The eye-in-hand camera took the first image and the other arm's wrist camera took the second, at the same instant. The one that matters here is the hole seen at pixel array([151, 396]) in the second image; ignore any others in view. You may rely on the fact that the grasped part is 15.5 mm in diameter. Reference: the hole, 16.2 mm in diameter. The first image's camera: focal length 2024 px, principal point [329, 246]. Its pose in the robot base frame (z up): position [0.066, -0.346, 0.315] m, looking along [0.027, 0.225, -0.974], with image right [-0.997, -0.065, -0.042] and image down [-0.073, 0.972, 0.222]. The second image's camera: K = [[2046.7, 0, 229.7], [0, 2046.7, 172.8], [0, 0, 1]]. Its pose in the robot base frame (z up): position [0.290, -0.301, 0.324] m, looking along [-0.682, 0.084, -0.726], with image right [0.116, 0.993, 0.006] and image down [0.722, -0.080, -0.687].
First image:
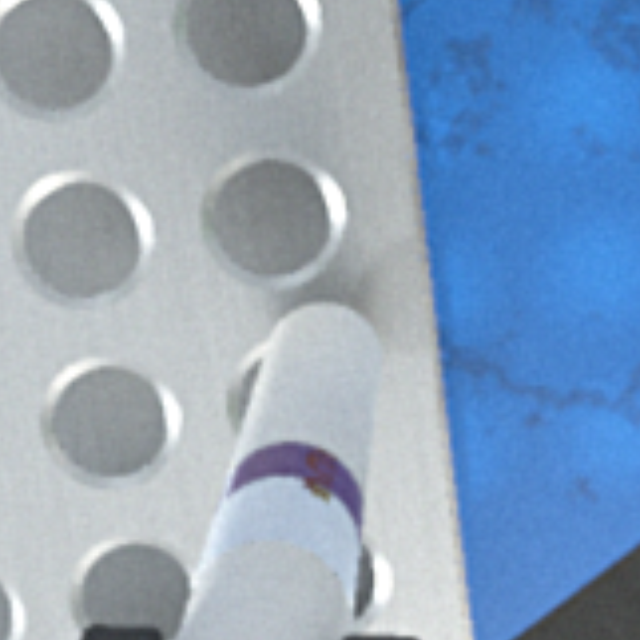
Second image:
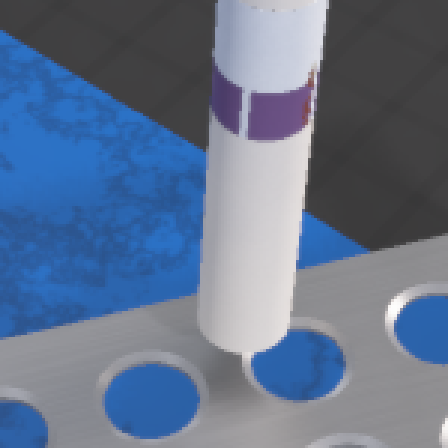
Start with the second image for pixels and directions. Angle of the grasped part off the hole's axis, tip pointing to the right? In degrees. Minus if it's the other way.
-3
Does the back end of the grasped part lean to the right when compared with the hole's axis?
Yes
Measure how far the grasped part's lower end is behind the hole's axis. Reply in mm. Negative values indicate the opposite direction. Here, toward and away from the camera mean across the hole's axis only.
10
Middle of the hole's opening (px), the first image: [271, 219]
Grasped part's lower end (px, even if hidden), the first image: [325, 356]
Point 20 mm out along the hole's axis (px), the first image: [260, 253]
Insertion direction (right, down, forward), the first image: [0.04, -0.22, 0.97]
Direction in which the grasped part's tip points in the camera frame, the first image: [0.07, -0.26, 0.96]
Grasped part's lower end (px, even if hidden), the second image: [242, 321]
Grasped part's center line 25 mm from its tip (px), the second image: [251, 223]
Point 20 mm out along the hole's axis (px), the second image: [148, 320]
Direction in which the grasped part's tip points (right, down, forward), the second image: [-0.05, 0.68, 0.74]
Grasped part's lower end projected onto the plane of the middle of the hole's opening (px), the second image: [242, 347]
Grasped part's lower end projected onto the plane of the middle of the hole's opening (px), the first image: [327, 342]
